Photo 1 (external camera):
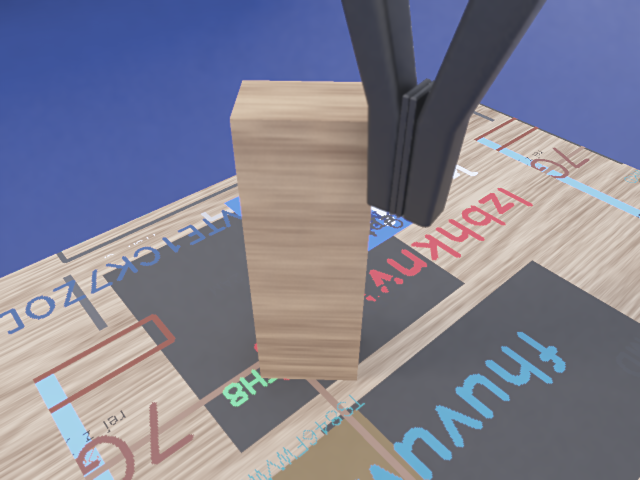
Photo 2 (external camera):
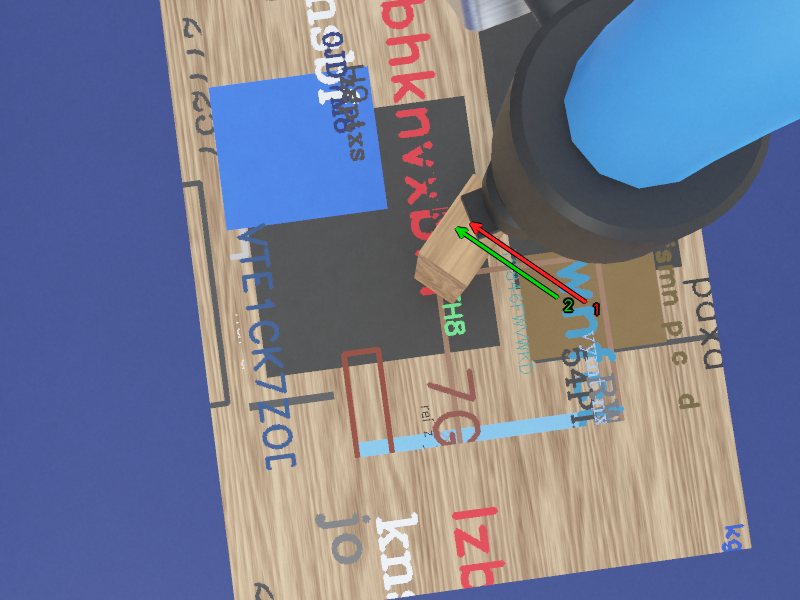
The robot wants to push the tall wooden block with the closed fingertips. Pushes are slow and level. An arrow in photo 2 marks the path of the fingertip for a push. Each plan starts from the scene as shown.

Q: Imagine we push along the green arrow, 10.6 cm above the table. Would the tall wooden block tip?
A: Yes.

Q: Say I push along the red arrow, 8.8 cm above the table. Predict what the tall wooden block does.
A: It starts to tip over.
